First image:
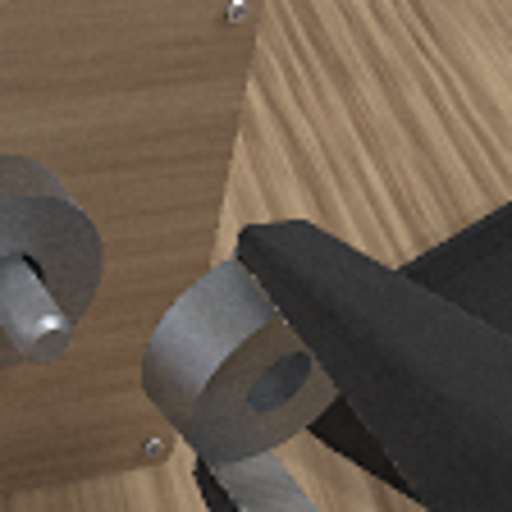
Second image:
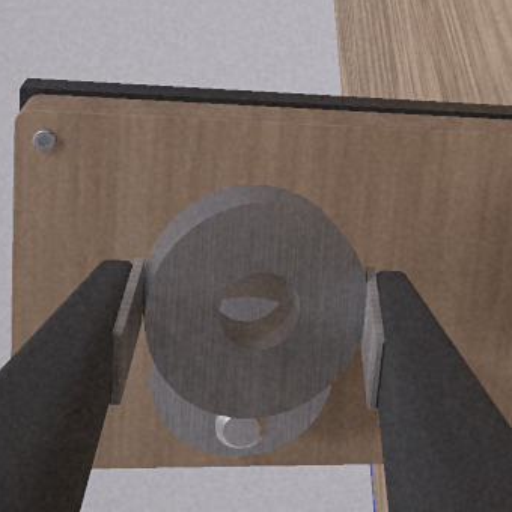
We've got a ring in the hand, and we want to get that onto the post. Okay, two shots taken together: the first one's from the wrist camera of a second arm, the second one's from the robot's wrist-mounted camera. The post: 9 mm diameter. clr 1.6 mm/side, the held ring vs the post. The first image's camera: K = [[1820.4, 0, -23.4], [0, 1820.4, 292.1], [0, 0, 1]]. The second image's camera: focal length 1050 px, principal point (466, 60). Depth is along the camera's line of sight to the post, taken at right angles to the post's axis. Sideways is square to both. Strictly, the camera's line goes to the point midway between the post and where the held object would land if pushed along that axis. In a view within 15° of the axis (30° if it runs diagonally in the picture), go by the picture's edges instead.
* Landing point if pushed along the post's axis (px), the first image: (218, 315)
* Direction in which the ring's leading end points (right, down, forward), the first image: [-0.50, -0.62, 0.60]
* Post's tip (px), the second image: (241, 430)
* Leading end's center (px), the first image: (228, 328)
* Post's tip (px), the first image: (50, 345)
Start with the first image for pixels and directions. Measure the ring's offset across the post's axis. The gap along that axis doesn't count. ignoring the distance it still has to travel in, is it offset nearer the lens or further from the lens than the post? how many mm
further from the lens, 17 mm
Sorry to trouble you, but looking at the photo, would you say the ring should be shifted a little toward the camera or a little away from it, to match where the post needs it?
toward
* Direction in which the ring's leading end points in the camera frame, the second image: [-0.32, -0.10, 0.94]
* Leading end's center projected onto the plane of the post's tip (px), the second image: (249, 275)
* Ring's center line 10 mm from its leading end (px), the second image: (257, 304)
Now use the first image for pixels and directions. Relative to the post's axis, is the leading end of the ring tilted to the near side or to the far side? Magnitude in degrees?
11° to the near side
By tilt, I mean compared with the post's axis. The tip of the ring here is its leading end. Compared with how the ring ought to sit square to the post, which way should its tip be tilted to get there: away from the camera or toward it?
Away from the camera
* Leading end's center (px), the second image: (248, 285)
